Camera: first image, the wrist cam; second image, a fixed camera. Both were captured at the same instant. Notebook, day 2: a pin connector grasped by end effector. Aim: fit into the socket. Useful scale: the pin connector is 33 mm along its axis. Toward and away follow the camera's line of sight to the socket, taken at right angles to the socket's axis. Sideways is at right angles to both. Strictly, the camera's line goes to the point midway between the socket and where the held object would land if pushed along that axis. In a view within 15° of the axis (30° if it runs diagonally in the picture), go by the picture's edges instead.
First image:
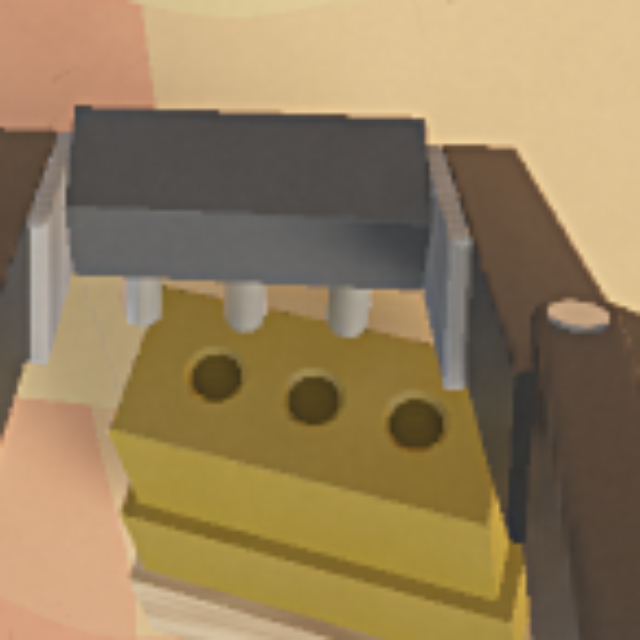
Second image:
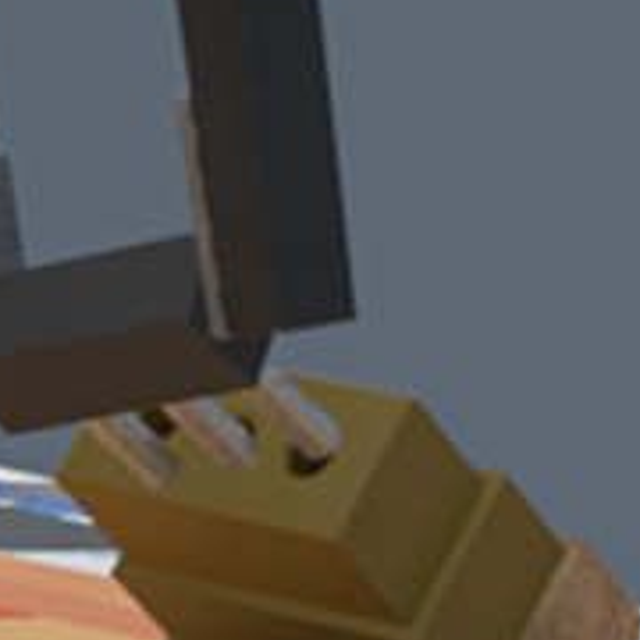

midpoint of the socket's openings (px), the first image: (312,397)
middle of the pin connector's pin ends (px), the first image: (243,313)
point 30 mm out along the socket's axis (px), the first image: (279,260)
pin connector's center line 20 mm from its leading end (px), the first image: (245,225)
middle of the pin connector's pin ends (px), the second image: (243,457)
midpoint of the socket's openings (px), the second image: (230,436)
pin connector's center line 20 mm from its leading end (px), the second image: (141,361)
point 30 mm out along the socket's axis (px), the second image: (109,295)
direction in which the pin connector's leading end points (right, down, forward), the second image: [0.54, 0.57, 0.62]
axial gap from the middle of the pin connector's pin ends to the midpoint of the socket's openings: 6.3 mm
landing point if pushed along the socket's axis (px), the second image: (268,486)
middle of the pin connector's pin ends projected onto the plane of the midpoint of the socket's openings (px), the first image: (251,340)
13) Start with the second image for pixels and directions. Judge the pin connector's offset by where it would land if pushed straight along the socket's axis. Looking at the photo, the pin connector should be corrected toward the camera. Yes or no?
No
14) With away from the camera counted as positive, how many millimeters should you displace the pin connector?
10.5 mm
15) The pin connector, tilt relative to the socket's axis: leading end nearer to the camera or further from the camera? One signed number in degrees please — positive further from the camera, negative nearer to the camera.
-8
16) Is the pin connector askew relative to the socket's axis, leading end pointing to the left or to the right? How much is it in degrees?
5° right
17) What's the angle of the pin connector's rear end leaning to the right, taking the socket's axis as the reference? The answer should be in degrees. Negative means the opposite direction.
-5
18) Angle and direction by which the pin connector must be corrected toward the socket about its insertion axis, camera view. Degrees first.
15° clockwise
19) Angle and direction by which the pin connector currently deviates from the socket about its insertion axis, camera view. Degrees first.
15° counterclockwise
